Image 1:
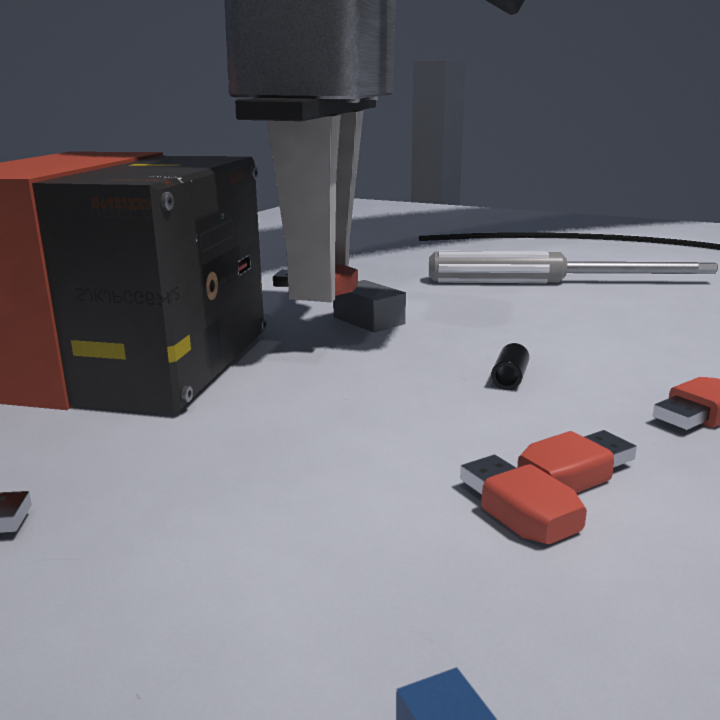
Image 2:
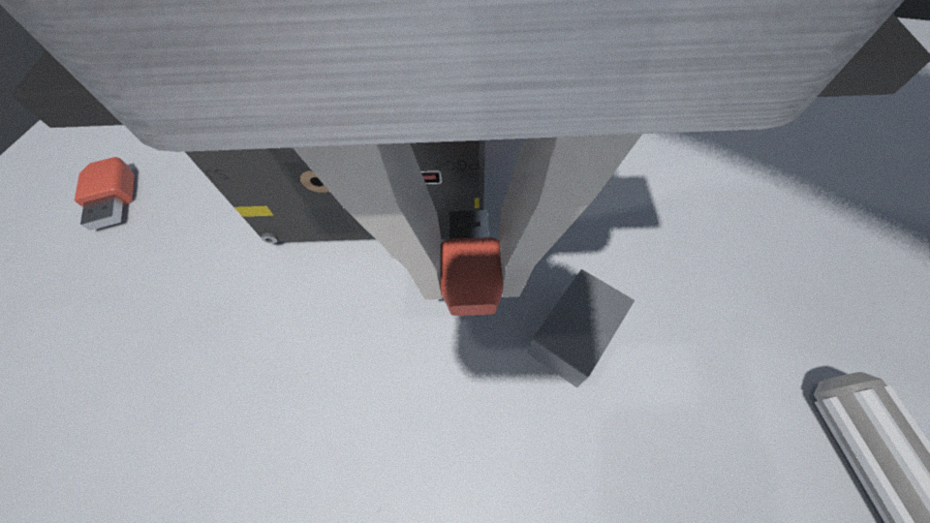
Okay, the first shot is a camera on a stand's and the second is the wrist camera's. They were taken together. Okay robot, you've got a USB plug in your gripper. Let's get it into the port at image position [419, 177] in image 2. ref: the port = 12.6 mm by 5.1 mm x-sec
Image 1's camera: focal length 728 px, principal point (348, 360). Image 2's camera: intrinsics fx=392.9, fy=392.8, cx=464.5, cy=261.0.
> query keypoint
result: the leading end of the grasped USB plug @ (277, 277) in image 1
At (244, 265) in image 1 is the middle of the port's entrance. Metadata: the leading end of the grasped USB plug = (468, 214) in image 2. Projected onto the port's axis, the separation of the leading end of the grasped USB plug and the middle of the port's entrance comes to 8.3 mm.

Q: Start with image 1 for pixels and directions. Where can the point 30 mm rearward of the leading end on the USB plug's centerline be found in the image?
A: (347, 280)

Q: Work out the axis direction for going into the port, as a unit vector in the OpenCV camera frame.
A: [-0.97, -0.07, 0.22]

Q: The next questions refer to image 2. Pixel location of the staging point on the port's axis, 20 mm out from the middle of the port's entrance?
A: (417, 231)

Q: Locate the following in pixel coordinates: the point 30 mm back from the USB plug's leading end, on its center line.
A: (472, 300)

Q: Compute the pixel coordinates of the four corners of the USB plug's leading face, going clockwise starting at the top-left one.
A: (449, 210), (487, 209), (487, 217), (449, 219)

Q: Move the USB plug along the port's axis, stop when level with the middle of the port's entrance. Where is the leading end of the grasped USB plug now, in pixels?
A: (467, 193)

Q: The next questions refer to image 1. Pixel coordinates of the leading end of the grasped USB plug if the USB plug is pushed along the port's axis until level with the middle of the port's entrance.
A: (258, 276)

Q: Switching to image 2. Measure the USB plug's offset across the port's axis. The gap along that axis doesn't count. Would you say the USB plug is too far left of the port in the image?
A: No

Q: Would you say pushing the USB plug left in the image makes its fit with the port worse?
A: No

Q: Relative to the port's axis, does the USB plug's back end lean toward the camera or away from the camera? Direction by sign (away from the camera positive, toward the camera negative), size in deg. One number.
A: -1

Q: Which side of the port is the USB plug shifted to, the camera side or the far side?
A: The far side, 7.4 mm.

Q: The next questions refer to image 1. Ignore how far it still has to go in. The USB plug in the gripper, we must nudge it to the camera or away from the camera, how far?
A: To the camera, 16.4 mm.
